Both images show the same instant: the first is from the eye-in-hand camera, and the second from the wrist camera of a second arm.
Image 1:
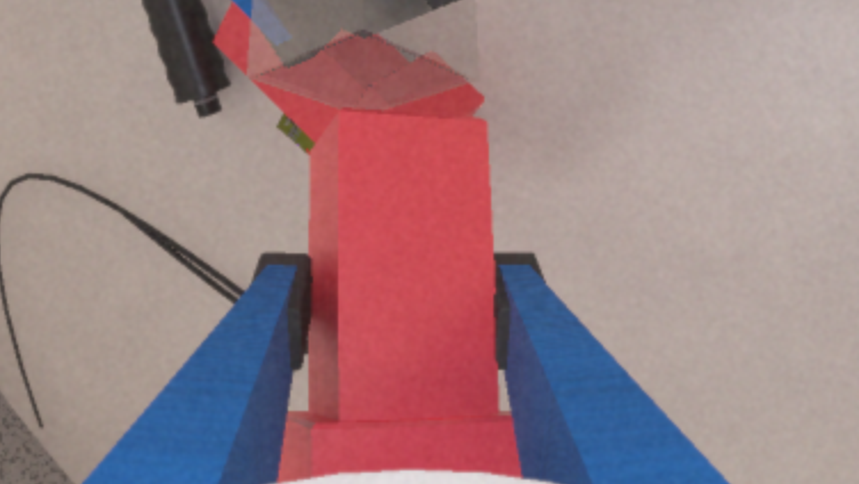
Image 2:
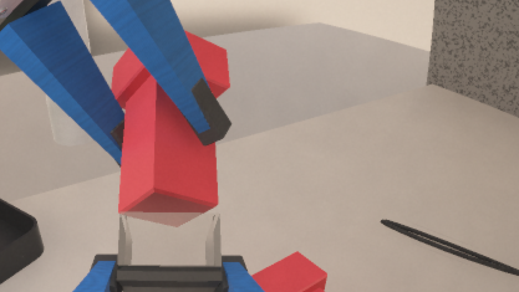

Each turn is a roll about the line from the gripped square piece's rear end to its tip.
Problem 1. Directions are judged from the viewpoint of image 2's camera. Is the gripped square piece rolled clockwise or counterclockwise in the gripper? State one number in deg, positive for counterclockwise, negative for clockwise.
16

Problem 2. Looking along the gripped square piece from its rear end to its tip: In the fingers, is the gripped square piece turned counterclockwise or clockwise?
clockwise
